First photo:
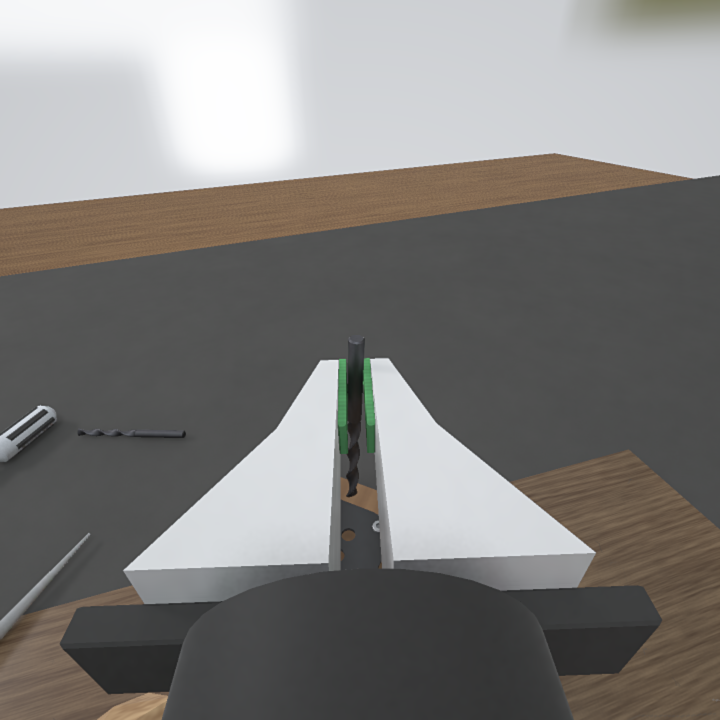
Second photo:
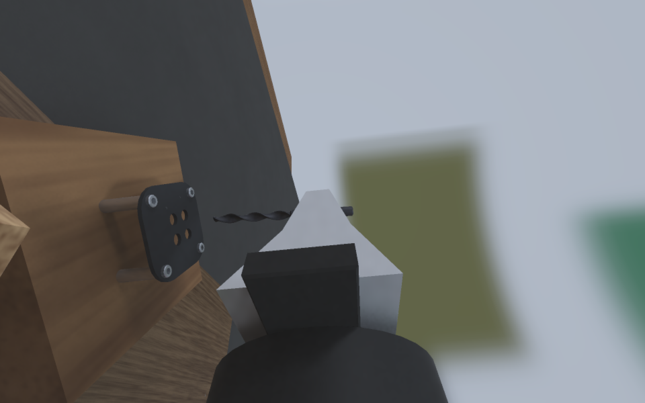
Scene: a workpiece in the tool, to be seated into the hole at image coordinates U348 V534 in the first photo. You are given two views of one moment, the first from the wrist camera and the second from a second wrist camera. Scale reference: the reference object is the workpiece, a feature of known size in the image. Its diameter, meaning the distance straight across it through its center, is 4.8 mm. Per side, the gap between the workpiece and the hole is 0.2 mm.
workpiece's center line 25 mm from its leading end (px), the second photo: (265, 216)
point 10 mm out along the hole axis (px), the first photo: (347, 517)
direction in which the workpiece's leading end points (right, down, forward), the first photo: [-0.03, 0.82, 0.57]
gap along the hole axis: 8.5 mm

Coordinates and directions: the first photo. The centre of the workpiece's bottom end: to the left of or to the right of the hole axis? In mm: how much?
2.0 mm right

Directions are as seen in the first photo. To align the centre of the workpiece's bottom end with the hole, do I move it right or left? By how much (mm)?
2.0 mm left

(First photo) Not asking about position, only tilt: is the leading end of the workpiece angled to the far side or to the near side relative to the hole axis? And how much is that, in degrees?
1 degree to the far side

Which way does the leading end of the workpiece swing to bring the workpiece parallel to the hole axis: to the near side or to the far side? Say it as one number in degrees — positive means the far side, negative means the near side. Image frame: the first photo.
-1
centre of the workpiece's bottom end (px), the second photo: (215, 219)
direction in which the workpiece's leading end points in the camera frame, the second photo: [-1.00, 0.06, 0.00]
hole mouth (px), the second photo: (188, 233)
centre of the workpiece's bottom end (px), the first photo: (351, 494)

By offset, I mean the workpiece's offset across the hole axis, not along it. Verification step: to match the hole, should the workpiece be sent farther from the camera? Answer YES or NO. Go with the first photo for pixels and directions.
NO

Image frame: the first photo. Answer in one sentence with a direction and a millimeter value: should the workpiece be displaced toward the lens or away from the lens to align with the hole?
It should be displaced 11.1 mm toward the lens.
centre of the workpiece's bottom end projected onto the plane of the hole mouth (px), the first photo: (352, 508)
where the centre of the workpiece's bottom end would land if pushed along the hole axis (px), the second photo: (198, 221)

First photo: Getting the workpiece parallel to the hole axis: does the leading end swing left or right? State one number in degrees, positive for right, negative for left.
+3

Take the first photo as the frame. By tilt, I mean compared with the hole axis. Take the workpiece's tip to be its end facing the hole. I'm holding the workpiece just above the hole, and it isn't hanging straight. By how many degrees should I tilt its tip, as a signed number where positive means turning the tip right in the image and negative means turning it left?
3°

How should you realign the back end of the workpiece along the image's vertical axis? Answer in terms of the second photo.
Tilt it up
